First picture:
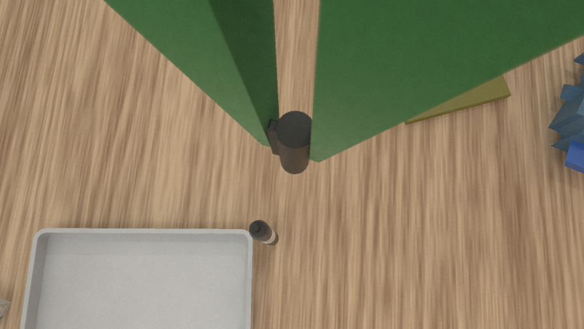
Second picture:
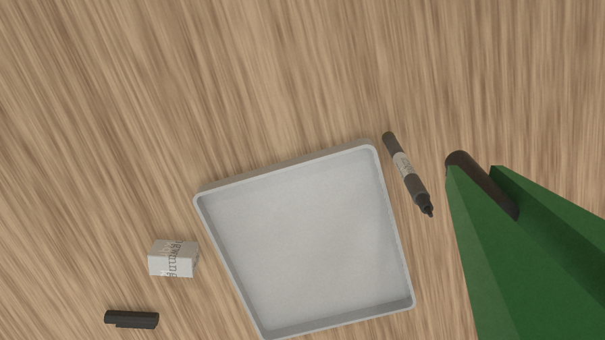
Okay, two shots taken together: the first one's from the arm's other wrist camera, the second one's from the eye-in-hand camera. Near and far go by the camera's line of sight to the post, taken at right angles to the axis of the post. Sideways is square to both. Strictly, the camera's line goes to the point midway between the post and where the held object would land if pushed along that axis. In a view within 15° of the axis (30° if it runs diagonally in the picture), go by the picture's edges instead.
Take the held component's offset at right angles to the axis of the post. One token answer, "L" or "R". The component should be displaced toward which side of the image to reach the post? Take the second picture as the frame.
L
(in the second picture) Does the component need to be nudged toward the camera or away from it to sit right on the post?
Away from it
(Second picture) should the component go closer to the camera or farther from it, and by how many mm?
farther from the camera, 18 mm
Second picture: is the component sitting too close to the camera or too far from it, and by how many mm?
too close to the camera, 18 mm
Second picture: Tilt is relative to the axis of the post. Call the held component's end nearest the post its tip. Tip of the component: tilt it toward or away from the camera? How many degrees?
Away, 2°
